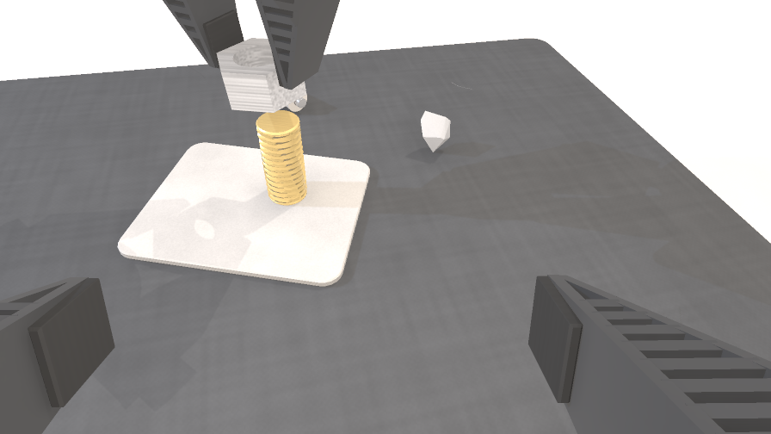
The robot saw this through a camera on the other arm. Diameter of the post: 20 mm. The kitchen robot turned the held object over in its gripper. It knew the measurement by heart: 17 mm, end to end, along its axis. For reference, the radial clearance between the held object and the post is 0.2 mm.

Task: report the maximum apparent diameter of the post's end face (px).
41 px
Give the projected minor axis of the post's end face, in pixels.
22 px
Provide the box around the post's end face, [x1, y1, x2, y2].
[257, 110, 297, 132]
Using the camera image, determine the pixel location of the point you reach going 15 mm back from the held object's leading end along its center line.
(259, 59)
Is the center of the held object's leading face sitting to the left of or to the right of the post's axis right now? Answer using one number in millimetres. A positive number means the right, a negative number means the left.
-3.0
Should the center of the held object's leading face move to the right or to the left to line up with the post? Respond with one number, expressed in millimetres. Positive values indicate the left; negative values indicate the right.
-3.0
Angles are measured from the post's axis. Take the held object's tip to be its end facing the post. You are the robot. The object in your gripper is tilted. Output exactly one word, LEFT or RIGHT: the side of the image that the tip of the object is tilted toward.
RIGHT
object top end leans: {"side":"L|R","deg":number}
{"side":"L","deg":3}
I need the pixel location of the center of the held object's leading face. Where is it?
(266, 92)
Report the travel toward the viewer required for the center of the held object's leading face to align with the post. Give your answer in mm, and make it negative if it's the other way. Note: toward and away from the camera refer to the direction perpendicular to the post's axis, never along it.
6.2
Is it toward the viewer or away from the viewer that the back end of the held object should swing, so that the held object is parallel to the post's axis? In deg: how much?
toward, 1°
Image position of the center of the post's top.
(277, 120)
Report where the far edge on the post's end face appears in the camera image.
(275, 110)
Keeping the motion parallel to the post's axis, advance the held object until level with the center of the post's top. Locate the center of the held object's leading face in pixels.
(269, 114)
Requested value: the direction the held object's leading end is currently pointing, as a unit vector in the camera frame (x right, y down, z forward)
[0.03, 0.72, 0.70]
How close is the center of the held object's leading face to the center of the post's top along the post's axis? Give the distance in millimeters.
11.1 mm
